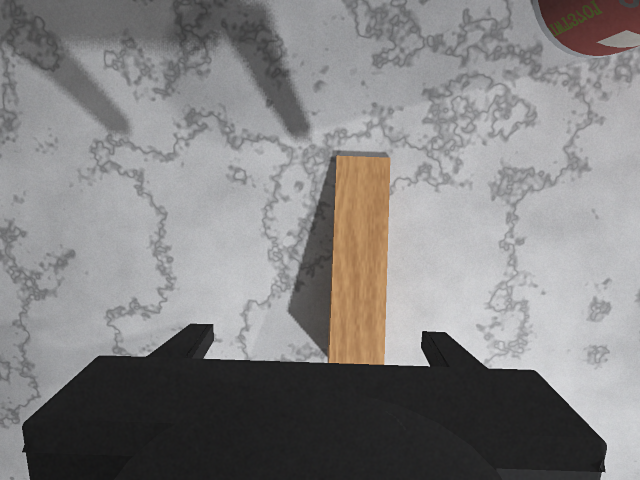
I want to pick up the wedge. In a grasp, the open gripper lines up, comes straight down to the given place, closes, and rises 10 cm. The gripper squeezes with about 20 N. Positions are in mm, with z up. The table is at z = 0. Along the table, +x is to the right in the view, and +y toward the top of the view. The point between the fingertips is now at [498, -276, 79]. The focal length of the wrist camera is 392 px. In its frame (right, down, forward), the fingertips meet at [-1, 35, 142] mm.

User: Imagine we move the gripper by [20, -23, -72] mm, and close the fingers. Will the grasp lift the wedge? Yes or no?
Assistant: Yes
